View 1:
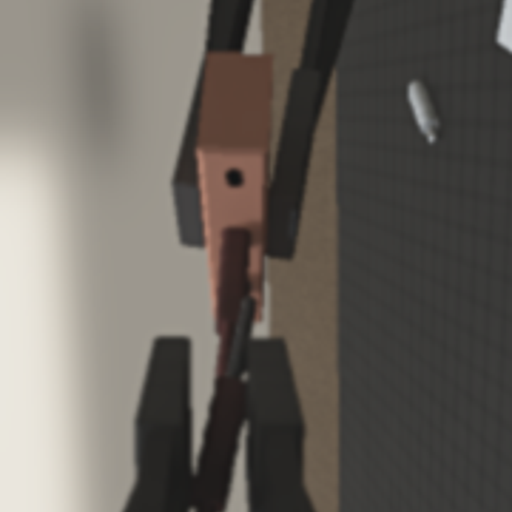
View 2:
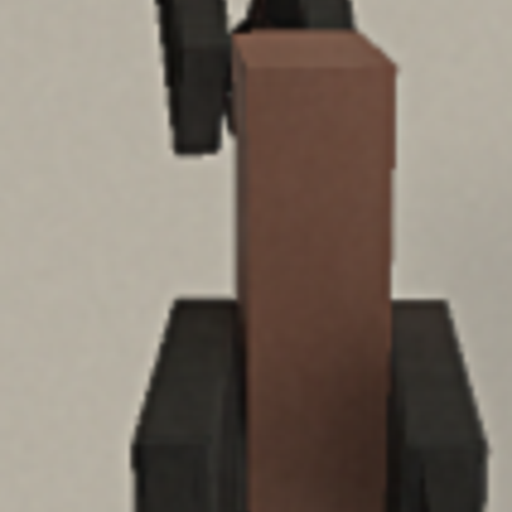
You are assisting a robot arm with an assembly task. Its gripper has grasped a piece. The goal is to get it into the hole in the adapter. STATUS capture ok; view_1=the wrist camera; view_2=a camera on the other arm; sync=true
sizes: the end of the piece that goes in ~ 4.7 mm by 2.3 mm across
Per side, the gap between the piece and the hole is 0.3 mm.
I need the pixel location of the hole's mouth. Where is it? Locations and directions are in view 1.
[234, 178]
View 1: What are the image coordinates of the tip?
[250, 303]
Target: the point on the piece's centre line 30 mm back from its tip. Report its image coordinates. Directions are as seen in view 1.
[210, 491]
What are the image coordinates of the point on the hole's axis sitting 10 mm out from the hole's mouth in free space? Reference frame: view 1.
[230, 232]
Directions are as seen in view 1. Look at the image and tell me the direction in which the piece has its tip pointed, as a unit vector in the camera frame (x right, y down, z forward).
[0.21, -0.86, 0.47]
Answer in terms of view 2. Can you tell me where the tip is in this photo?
[236, 116]
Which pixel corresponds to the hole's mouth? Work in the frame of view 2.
[293, 112]
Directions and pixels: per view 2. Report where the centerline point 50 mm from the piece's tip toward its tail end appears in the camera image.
[262, 20]
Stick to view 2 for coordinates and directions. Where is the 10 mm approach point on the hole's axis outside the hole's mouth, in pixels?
[282, 91]
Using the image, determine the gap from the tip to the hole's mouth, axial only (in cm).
1.99 cm
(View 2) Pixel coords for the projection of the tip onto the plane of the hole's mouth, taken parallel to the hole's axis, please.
[250, 160]
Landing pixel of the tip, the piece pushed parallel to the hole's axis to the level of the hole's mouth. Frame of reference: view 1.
[257, 193]
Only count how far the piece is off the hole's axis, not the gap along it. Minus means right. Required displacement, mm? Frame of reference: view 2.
-3.6 mm
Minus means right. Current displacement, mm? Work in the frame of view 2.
3.6 mm
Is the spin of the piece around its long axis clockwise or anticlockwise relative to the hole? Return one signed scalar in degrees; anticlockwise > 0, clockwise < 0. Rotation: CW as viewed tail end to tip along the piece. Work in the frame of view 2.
-2
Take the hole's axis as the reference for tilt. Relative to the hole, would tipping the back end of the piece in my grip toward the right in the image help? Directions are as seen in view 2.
No
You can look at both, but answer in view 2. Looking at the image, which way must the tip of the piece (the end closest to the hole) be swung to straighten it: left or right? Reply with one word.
right
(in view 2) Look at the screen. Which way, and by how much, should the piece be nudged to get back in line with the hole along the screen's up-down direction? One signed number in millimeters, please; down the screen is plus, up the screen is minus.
-4.2 mm
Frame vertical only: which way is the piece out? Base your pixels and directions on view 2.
Toward the bottom
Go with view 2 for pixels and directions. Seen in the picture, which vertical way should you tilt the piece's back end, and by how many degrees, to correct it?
Down, 4°
